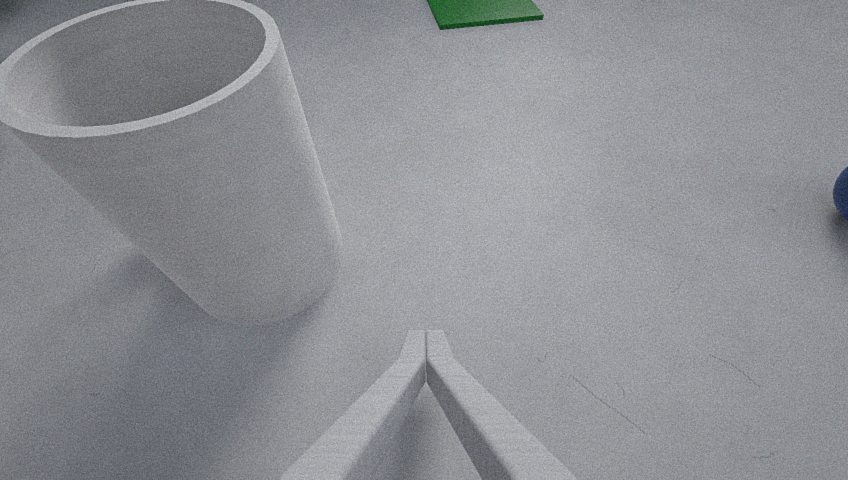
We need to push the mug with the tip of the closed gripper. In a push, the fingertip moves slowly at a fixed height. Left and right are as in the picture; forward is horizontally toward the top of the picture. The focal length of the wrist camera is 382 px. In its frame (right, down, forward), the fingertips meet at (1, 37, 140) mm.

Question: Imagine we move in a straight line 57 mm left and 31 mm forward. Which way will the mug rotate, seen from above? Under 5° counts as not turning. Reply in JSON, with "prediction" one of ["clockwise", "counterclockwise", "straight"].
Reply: {"prediction": "straight"}

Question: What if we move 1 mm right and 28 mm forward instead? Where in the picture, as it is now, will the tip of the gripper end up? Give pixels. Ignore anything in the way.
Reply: (426, 275)
